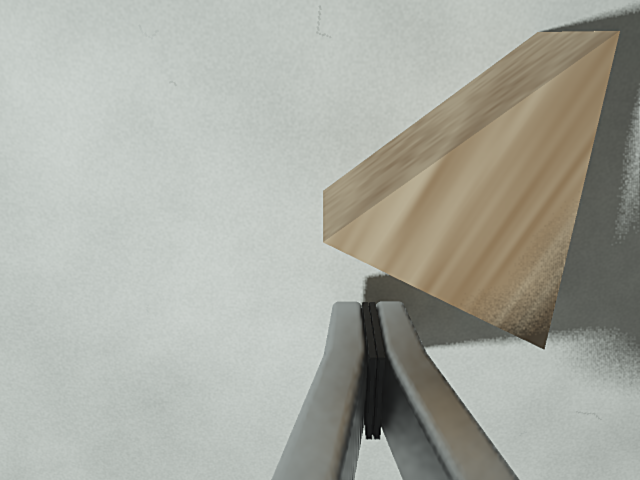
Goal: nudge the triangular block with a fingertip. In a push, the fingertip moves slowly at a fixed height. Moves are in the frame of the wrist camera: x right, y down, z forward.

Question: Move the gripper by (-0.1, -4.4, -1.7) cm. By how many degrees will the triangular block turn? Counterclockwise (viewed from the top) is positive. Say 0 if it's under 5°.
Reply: -48
